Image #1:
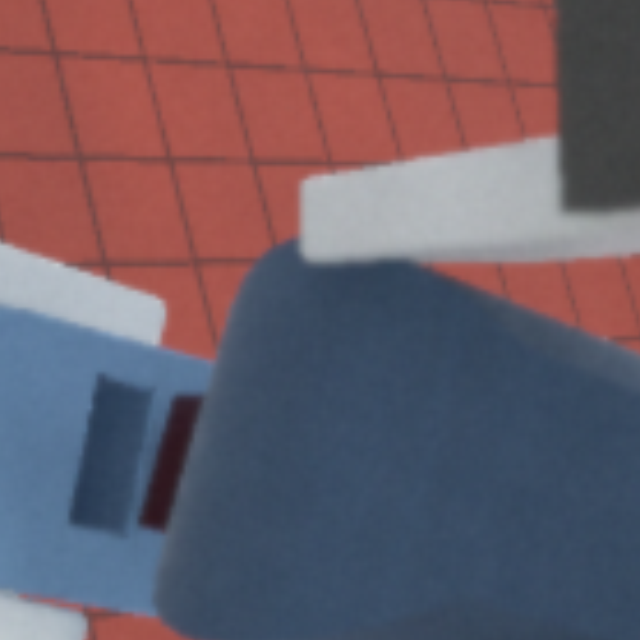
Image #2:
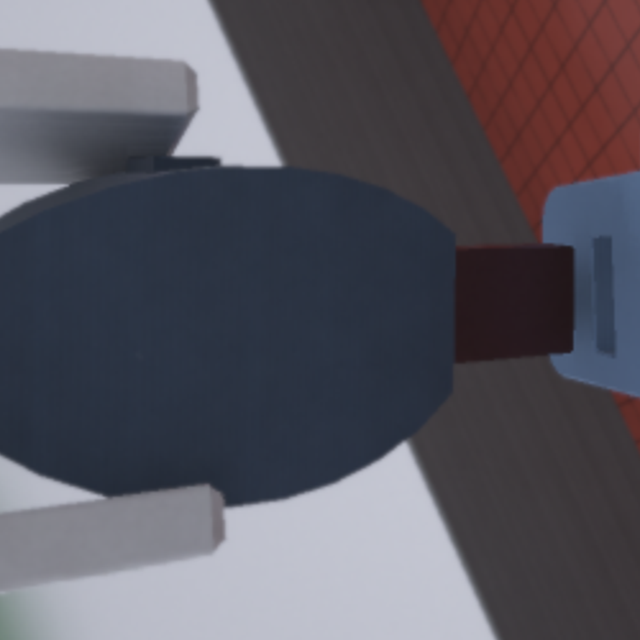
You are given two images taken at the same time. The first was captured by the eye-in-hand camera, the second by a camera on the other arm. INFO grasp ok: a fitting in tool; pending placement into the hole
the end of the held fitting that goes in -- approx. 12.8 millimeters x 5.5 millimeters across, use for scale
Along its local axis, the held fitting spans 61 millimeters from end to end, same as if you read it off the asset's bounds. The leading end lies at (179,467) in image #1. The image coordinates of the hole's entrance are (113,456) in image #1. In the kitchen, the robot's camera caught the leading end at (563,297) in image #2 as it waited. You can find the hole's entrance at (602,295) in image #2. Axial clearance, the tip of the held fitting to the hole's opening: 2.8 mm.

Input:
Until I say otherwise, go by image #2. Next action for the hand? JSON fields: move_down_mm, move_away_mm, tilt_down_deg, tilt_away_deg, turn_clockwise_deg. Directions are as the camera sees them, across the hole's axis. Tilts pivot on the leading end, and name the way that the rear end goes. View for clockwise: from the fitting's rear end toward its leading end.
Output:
{"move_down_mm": 0.1, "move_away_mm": -5.5, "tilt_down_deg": 0, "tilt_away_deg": 9, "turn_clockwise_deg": -5}

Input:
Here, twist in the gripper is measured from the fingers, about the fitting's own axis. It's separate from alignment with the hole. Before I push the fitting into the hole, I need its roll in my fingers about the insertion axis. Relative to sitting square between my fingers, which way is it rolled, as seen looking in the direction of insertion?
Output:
Clockwise

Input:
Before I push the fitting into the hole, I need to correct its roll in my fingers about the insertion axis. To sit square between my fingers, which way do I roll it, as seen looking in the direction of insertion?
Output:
Counterclockwise

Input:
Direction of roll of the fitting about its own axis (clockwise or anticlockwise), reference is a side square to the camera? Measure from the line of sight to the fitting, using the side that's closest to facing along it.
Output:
clockwise
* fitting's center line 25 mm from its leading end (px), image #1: (315,479)
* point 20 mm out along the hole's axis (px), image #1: (246,469)
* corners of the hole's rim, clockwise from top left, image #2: (590,237), (610,236), (614,355), (594,351)
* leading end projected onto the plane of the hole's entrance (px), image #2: (585,295)
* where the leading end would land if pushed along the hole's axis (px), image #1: (161,465)

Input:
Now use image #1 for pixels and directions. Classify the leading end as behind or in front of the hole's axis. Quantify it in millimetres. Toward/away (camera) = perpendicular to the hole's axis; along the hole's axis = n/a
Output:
5.5 mm behind

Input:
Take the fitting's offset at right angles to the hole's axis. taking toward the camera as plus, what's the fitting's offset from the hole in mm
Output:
-5.5 mm
